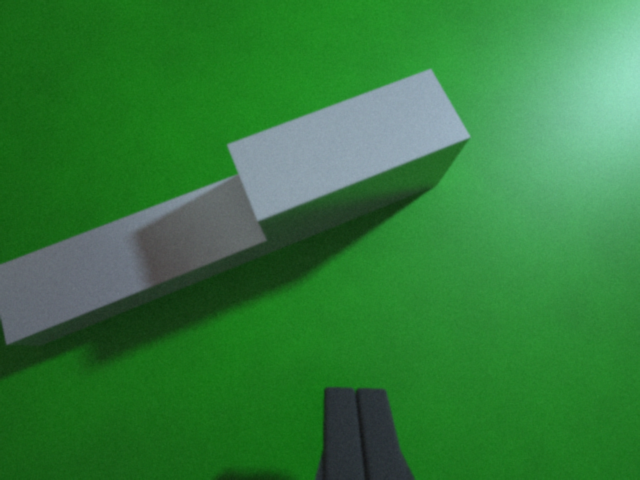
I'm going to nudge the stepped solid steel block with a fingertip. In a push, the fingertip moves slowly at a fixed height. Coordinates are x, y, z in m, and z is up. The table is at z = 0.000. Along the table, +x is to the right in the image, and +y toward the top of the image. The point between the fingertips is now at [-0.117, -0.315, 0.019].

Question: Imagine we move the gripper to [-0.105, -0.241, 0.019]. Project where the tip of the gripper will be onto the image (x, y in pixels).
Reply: [385, 163]

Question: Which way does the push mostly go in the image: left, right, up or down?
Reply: up

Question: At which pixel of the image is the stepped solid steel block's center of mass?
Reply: [271, 200]

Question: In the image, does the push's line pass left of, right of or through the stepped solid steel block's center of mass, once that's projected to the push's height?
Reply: Right of it

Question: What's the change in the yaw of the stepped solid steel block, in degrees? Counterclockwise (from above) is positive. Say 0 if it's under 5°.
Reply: 10

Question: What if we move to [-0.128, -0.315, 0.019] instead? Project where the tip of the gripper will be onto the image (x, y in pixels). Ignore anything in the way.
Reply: [314, 400]

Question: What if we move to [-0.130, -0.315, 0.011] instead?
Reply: [310, 397]
